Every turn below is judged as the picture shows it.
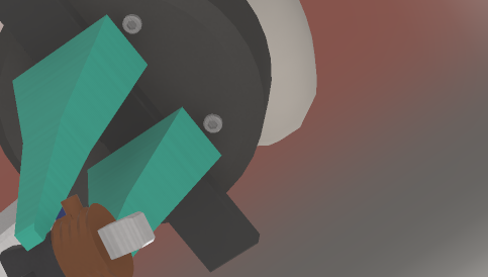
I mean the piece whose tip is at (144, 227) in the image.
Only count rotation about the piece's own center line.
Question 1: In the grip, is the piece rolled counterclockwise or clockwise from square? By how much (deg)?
Clockwise, 19°
